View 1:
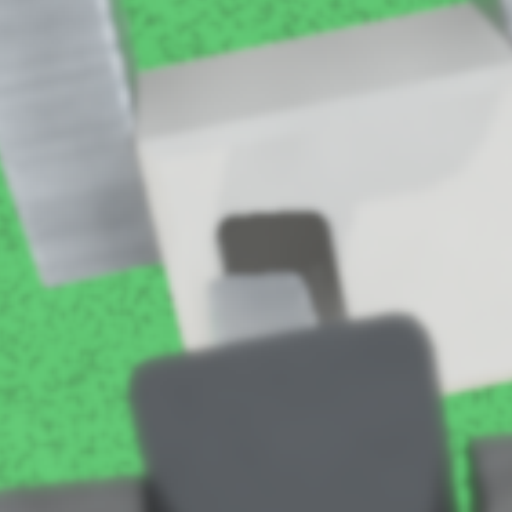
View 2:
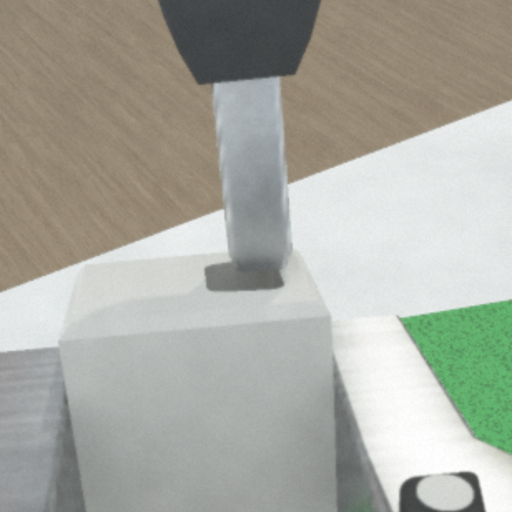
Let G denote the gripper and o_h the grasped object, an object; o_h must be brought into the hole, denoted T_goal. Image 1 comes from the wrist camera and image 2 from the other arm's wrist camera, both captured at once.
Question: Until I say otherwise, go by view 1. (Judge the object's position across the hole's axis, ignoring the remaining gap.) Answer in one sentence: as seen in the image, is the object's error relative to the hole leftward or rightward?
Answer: Its error is leftward.
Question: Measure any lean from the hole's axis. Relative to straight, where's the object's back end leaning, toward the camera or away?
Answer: It's leaning away from the camera.
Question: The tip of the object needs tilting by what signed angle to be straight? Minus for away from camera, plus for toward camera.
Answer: -4°
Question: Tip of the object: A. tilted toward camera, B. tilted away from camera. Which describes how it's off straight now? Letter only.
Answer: A
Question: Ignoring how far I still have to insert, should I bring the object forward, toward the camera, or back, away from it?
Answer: I should bring it forward.
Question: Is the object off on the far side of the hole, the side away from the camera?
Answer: Yes
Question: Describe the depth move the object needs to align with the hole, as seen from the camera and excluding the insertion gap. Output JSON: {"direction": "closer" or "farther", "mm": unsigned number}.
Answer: {"direction": "closer", "mm": 3}
